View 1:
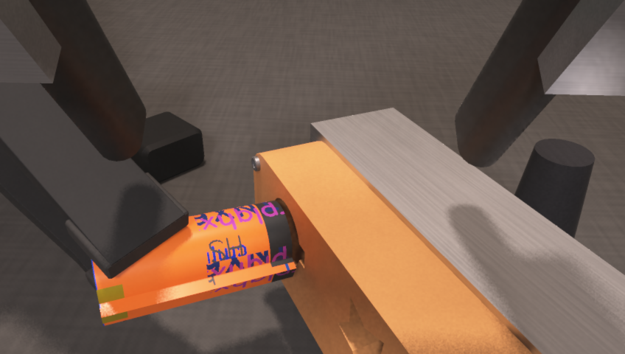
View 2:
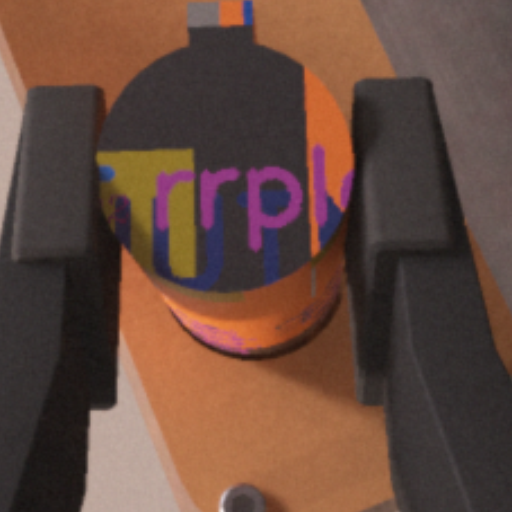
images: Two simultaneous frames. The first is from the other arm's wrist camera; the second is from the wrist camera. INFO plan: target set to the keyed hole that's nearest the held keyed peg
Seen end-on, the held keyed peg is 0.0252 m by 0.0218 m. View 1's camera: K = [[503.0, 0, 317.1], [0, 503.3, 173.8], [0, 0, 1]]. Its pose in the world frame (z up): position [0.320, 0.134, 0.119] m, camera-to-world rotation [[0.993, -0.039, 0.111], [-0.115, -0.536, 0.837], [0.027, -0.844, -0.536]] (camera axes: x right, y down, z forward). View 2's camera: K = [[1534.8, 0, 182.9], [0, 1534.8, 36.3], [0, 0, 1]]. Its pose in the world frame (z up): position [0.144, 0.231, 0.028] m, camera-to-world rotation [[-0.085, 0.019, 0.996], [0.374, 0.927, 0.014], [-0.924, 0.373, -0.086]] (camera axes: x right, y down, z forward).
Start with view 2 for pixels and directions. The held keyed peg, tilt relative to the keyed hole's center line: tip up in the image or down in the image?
up
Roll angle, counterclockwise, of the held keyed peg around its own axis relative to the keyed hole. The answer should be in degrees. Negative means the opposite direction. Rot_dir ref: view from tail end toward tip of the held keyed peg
-22
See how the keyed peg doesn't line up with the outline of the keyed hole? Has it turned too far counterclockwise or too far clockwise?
clockwise
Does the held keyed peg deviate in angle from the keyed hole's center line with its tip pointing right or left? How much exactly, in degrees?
right, 2°
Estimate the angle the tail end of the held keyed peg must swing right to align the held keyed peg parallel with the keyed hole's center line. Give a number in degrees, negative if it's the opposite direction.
2
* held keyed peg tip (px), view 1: [279, 233]
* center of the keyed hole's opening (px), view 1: [285, 231]
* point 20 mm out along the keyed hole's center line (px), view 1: [226, 248]
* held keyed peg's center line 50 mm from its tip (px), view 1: [114, 269]
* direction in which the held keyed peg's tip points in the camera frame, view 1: [0.90, -0.16, 0.39]
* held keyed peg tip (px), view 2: [250, 261]
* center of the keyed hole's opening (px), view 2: [252, 264]
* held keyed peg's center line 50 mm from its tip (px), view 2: [226, 175]
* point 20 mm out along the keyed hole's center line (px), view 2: [253, 231]
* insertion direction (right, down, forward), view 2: [0.04, 0.32, 0.95]
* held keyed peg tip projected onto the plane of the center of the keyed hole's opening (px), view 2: [250, 264]
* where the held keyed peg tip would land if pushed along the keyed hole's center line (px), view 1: [285, 231]
